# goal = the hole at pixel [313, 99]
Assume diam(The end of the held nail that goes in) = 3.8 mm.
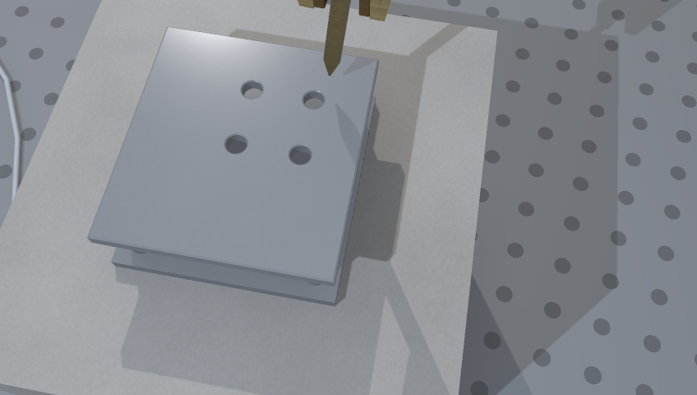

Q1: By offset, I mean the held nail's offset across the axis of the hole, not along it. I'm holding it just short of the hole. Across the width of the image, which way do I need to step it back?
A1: To the left.
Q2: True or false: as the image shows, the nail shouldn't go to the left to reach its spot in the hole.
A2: False
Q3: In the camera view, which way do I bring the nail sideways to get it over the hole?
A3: To the left
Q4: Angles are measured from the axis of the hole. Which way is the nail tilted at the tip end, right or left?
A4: Left
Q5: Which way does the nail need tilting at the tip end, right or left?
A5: Right
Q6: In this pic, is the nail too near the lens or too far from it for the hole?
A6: Too far
